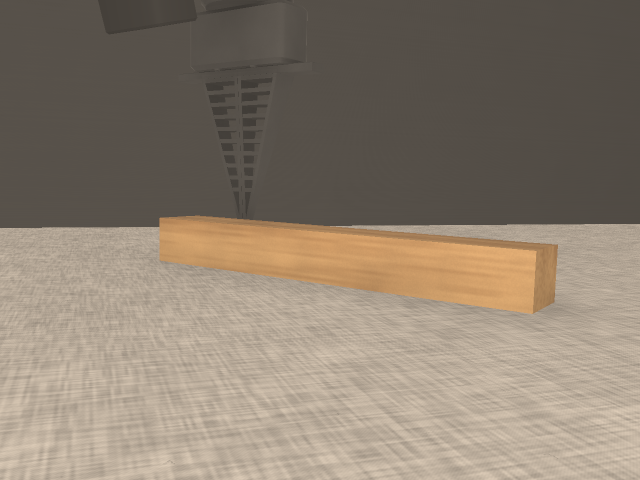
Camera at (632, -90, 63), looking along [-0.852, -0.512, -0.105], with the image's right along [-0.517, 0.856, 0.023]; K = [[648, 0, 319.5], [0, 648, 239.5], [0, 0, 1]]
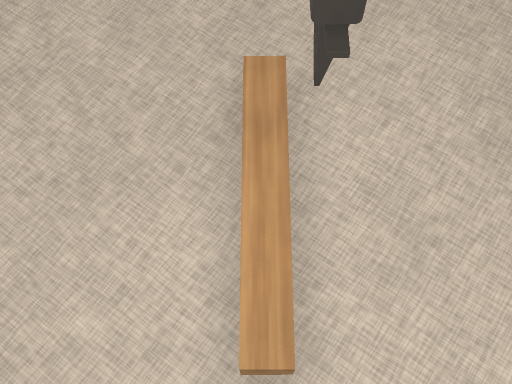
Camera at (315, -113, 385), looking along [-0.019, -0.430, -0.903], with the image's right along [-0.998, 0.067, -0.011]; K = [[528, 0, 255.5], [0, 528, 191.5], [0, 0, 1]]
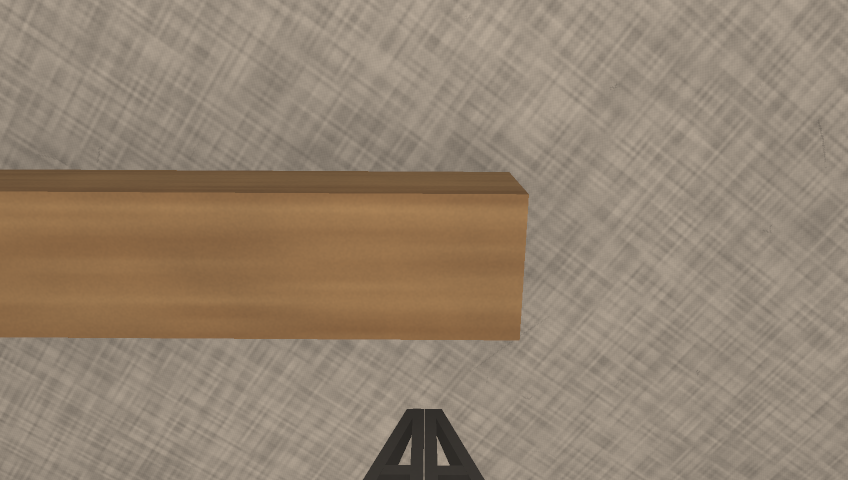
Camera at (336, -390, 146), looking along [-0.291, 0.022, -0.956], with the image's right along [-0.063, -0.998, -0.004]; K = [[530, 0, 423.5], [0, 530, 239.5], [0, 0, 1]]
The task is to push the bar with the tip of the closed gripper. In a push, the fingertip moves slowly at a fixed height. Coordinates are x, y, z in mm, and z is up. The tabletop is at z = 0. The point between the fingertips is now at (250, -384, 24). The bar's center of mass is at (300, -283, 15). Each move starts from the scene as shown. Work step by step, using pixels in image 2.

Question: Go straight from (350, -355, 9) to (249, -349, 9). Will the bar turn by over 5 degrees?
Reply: Center of mass: (265, 199)
Path: (200, 127) to (320, 127)
Looking along the push, its line passes 69 mm left of the center of mass.
Pushing on the left turns it clockwise.
Answer: Yes.

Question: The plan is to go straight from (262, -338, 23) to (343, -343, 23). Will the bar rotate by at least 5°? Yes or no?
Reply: Center of mass: (265, 199)
Path: (308, 129) to (207, 130)
Looking along the push, its line passes 57 mm right of the center of mass.
Pushing on the right turns it counterclockwise.
Answer: Yes

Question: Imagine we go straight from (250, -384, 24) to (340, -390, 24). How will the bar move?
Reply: Center of mass: (265, 199)
Path: (316, 81) to (209, 82)
Looking along the push, its line passes 104 mm right of the center of mass.
Pushing on the right turns it counterclockwise.
Answer: It slides, and turns counterclockwise by about 25° (seen from above).

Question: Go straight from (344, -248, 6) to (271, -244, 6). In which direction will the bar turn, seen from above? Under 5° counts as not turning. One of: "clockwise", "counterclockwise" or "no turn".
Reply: Center of mass: (265, 199)
Path: (212, 249) to (307, 248)
Looking along the push, its line passes 37 mm right of the center of mass.
Pushing on the right turns it counterclockwise.
Answer: counterclockwise

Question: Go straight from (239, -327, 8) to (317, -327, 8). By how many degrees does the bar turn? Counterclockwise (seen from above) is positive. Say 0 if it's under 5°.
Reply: Center of mass: (265, 199)
Path: (335, 149) to (241, 155)
Looking along the push, its line passes 44 mm right of the center of mass.
Pushing on the right turns it counterclockwise.
Answer: 18
